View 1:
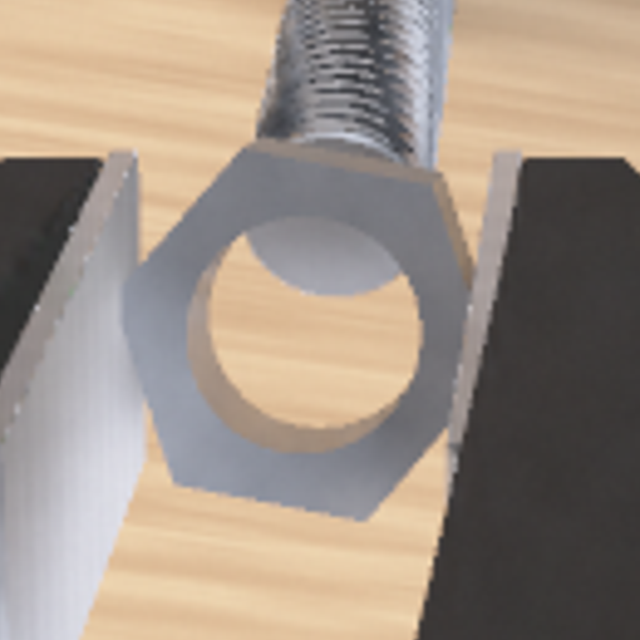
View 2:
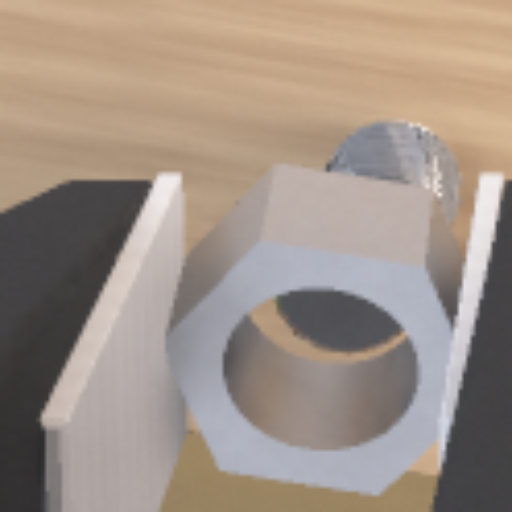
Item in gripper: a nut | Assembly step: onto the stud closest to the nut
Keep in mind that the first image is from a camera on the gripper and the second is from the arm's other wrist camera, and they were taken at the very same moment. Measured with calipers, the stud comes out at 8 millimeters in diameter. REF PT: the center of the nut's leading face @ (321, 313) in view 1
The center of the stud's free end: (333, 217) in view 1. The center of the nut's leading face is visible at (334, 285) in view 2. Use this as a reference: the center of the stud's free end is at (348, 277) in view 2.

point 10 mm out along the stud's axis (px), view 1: (312, 337)
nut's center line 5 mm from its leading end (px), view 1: (308, 328)
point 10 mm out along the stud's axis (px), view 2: (325, 323)
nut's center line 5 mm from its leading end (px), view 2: (324, 347)
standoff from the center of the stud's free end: 6 mm
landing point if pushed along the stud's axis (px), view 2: (348, 258)
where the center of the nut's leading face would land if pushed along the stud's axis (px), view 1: (333, 238)

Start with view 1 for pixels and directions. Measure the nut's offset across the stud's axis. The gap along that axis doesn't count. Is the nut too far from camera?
Yes

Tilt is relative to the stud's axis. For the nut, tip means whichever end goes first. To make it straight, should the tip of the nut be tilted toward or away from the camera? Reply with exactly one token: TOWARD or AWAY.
TOWARD

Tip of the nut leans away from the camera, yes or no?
Yes

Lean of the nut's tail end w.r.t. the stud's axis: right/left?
left

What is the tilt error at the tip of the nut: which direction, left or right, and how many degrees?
Right, 4°

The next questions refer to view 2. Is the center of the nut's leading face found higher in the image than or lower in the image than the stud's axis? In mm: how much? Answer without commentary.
1 mm higher

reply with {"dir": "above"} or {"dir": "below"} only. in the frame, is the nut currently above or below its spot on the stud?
{"dir": "above"}
